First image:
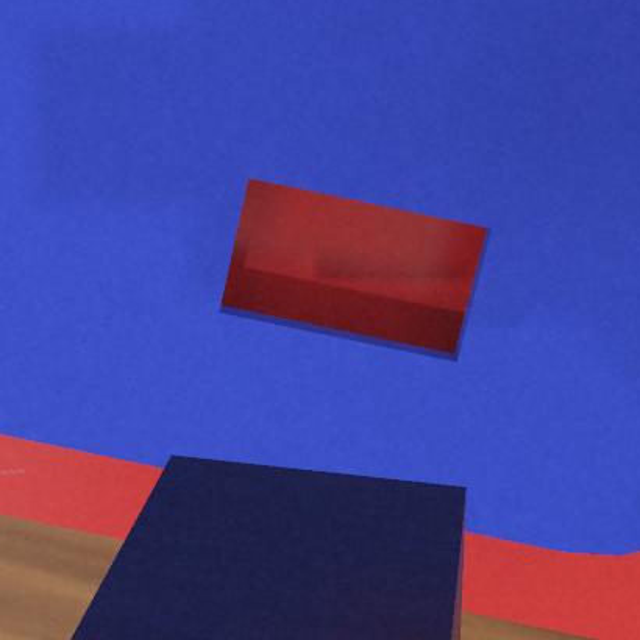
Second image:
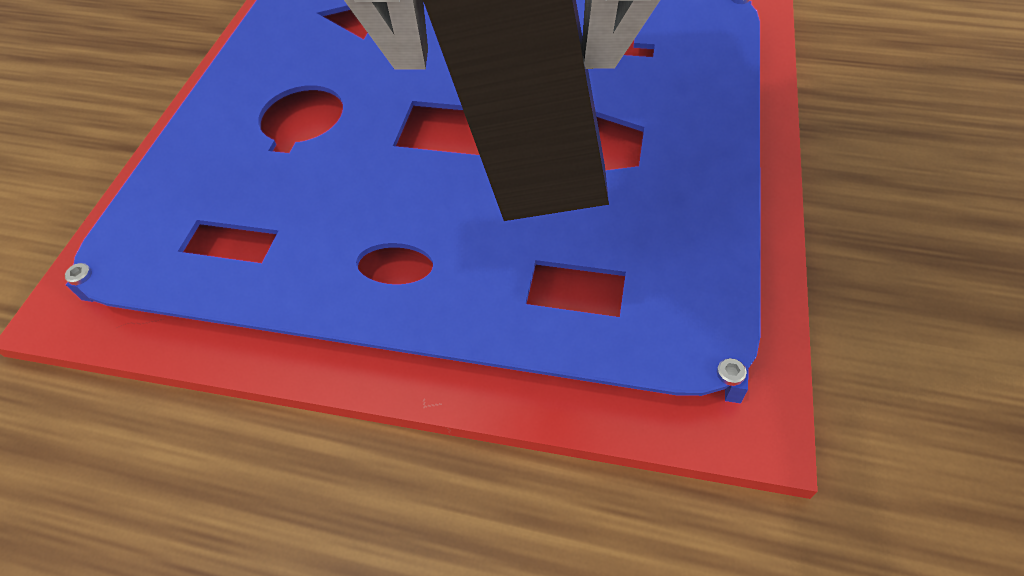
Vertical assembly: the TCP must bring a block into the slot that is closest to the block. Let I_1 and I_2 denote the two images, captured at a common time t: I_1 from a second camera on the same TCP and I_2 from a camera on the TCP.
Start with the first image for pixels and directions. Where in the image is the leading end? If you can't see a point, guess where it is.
(315, 540)
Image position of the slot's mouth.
(353, 271)
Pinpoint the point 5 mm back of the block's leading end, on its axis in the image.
(302, 584)
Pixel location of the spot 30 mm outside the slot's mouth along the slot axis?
(386, 455)
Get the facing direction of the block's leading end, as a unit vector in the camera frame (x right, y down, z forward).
[0.23, -0.15, 0.96]
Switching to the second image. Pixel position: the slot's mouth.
(576, 287)
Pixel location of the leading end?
(555, 194)
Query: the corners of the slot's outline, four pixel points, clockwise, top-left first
(535, 260), (625, 271), (619, 317), (525, 304)
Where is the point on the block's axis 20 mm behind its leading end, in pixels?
(528, 94)
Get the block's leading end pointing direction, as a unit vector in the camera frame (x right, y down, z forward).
[0.24, 0.59, 0.77]
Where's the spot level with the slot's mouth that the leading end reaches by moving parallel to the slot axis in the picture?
(556, 304)
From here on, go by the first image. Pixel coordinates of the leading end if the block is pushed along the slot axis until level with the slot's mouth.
(299, 318)
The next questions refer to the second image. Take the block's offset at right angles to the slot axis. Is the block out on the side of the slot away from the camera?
No
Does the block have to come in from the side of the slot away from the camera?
No
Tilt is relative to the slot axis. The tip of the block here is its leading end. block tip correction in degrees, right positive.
-10
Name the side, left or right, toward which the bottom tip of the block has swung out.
right
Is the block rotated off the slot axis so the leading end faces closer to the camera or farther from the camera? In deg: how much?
2° closer
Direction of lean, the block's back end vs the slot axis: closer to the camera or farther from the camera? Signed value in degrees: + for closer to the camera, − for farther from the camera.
-2
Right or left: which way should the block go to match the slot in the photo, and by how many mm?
Right, 4.0 mm
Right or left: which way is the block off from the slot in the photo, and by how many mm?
Left, 4.0 mm
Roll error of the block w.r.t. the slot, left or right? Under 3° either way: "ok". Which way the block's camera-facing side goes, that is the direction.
Right
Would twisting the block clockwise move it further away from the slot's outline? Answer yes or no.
No
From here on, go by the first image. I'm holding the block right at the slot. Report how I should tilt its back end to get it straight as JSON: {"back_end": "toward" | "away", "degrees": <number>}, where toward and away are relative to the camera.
{"back_end": "away", "degrees": 4}
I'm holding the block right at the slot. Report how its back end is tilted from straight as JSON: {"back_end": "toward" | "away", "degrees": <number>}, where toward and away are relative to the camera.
{"back_end": "toward", "degrees": 4}
